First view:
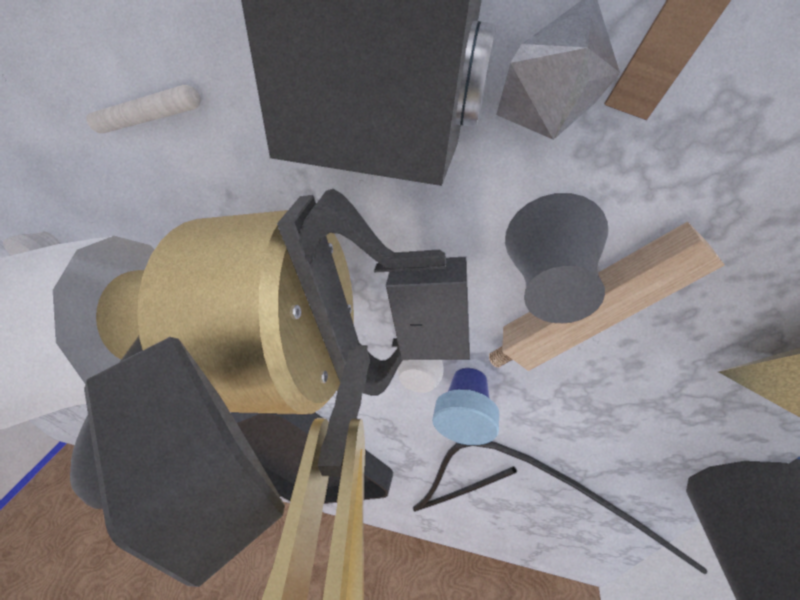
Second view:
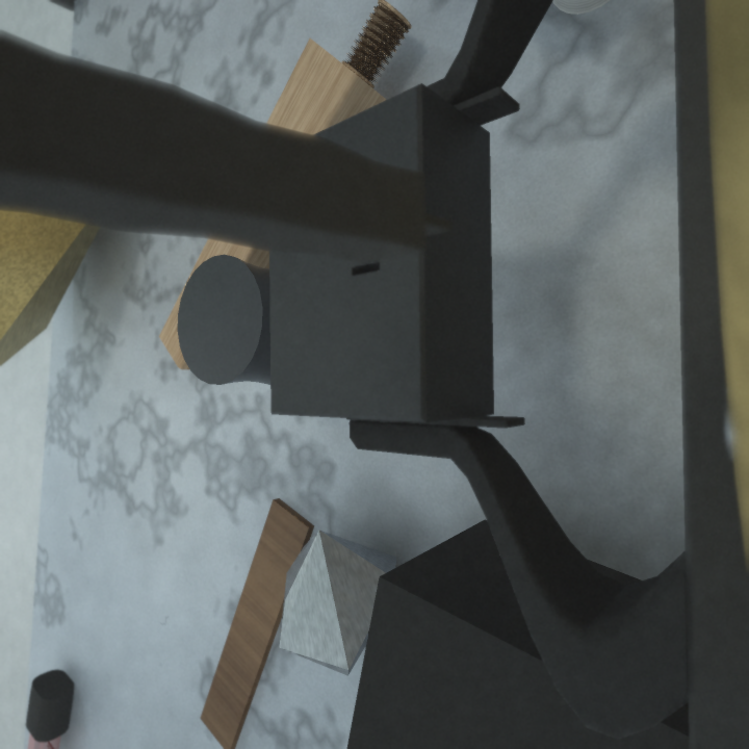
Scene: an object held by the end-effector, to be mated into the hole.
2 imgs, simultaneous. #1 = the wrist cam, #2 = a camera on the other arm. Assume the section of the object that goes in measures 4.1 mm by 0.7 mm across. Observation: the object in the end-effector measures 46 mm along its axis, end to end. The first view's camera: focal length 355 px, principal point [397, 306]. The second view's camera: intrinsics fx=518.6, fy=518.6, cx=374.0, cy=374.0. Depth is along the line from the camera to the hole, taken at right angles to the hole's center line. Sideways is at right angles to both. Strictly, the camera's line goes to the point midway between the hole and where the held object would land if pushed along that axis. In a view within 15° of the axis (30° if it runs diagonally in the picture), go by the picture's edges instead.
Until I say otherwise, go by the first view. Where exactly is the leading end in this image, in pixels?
[362, 345]

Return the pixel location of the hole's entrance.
[416, 325]

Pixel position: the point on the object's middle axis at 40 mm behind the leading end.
[336, 450]

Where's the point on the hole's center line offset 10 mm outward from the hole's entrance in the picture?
[413, 344]

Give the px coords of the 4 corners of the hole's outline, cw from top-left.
[409, 324], [421, 323], [422, 325], [410, 326]

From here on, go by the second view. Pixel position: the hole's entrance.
[365, 268]

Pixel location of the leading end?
[431, 230]

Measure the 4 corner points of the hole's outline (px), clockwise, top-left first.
[351, 267], [379, 261], [379, 270], [351, 275]

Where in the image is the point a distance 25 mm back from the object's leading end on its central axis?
[104, 155]

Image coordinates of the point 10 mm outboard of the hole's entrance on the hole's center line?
[302, 254]

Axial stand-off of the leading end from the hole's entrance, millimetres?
12 mm

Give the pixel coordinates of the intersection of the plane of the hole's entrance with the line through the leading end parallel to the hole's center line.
[499, 255]

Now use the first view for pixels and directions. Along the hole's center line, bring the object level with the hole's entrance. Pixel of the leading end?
[368, 323]

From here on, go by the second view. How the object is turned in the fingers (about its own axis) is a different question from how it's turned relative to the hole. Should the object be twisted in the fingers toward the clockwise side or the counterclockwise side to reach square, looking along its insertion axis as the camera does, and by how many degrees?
the clockwise side, 5 degrees

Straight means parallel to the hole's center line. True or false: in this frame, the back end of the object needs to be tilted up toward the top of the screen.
True

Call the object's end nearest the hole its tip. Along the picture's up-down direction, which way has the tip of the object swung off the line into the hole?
Upward

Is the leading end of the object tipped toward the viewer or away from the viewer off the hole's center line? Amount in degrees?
toward, 2°

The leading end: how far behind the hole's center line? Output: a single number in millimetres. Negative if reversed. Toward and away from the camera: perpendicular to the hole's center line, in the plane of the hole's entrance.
-17
